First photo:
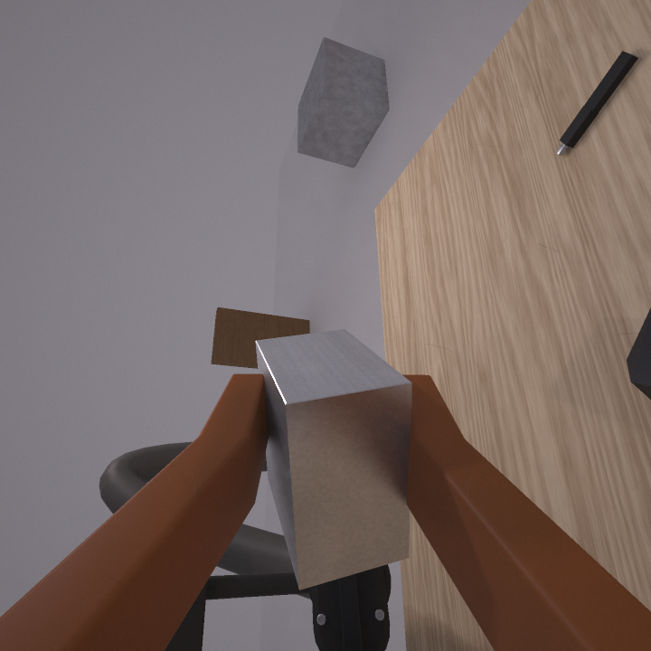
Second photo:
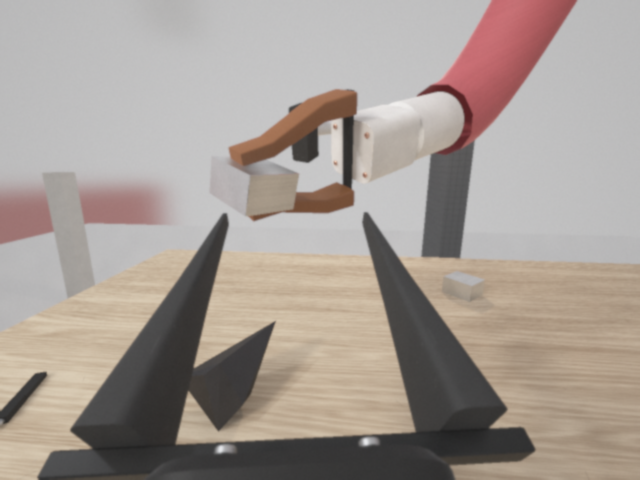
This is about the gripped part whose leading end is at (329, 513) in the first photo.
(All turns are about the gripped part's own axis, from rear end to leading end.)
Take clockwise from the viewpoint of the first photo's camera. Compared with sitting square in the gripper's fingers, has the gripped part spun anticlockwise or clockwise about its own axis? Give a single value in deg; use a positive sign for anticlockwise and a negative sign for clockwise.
17.8

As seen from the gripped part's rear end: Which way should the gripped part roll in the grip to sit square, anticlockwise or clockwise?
clockwise
